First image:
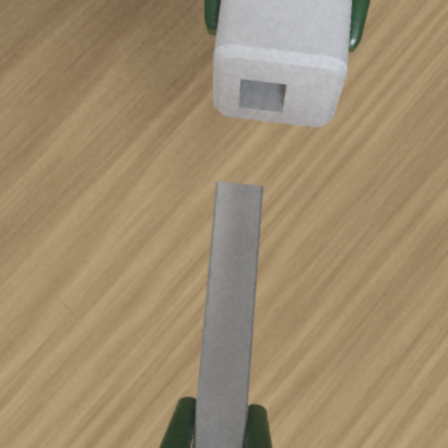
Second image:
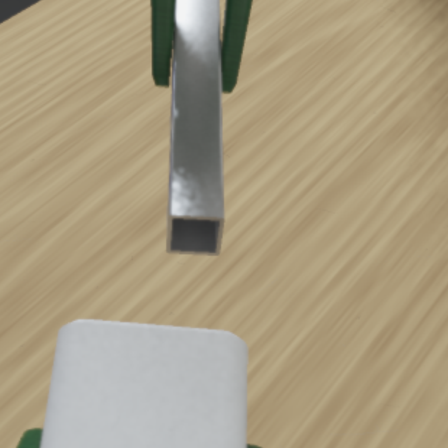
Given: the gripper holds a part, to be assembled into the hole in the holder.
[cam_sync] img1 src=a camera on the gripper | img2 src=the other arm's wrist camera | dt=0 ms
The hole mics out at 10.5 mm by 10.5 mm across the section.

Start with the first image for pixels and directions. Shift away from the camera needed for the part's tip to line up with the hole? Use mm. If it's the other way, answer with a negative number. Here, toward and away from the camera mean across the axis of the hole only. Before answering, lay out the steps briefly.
The first image: tip at [238, 193], hole at [262, 96]
The second image: tip at [194, 235], hole at [170, 367]
Let g be the gap along the axis, d the offset away from the first image's camera, and s the offset to the right in the first image
s ≈ -2.7 mm
In the first image it looks 20.3 mm out along the axis: 0.81 g + 0.59 d + 0.01 s = 20.3
In the second image it looks 23.9 mm out along the axis: 0.85 g - 0.53 d + 0.01 s = 23.9
Solving: g = 26.7 mm, d = -2.3 mm
Answer: 2.3
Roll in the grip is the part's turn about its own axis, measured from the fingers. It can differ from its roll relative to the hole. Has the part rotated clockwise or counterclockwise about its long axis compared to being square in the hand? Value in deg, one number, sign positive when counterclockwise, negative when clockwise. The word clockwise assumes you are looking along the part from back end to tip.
-1
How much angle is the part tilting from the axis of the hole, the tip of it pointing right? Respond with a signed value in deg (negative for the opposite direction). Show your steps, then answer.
Tip at [238, 193]
50 mm back along its center line: [219, 426]
If it were straight, that would be at [211, 423]
The difference has a component of 8.4 px right
At about 5.11 px/mm, that's 8.4 / 5.11 = 1.6 mm
Its back end leans asin(1.6 / 50) = 2° that way, so its tip points left
Answer: -2
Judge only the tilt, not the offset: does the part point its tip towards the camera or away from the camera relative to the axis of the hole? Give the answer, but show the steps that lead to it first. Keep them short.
If it were straight, the part would be seen about 62° from end-on
It's seen about 65° from end-on
Its back end leans 65 - 62 = 3° away from the camera, so its tip points towards the camera
Answer: Towards
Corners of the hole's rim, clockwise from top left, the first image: [240, 78], [287, 84], [282, 112], [238, 107]
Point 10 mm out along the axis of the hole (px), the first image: [258, 133]
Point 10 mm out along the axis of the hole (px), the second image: [173, 318]
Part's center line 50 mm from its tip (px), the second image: [195, 64]
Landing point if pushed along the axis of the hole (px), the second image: [187, 361]
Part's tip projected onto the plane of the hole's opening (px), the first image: [251, 88]
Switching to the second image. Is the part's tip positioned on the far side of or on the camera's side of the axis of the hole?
Camera's side
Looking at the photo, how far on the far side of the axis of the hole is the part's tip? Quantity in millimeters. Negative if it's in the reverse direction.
-2.1
